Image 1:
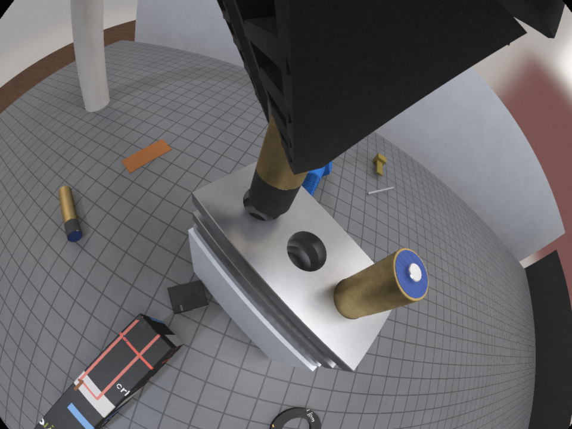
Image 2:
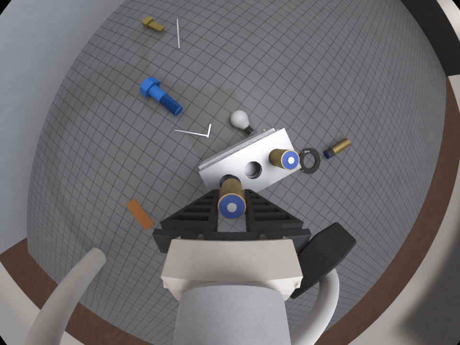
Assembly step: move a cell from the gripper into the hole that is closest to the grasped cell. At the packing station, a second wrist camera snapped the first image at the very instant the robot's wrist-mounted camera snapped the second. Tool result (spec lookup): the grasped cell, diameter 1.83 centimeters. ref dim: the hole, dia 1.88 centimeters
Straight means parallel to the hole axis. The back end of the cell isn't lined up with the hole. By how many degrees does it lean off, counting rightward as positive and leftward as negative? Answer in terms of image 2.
-5°
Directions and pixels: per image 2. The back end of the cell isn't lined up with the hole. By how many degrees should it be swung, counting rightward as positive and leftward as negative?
+5°
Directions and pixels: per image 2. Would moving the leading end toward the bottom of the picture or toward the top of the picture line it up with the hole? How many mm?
0.3 mm down
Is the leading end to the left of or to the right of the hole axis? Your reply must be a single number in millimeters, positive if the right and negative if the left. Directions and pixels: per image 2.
2.7
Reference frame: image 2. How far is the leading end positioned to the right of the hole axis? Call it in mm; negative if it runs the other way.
2.7
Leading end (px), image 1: (269, 198)
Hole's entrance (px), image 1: (263, 202)
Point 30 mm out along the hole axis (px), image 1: (285, 154)
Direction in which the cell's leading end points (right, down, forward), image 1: [-0.31, 0.58, 0.76]
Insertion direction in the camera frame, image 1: [-0.34, 0.50, 0.80]
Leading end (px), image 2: (231, 184)
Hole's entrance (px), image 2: (228, 183)
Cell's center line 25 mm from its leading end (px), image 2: (231, 190)
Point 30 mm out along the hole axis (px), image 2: (231, 190)
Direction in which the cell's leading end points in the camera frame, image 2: [0.00, -0.17, 0.99]
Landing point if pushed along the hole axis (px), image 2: (231, 182)
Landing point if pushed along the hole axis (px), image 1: (265, 207)
